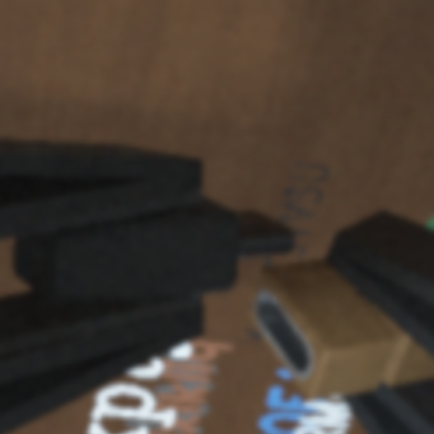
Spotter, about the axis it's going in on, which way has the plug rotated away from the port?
Counterclockwise
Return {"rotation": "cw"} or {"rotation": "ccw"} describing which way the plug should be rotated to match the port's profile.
{"rotation": "cw"}
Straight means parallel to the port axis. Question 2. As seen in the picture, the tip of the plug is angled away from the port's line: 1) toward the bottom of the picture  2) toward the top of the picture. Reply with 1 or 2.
1
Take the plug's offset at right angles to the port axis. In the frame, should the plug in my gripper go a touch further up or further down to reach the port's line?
down
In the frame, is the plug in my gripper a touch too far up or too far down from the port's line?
up
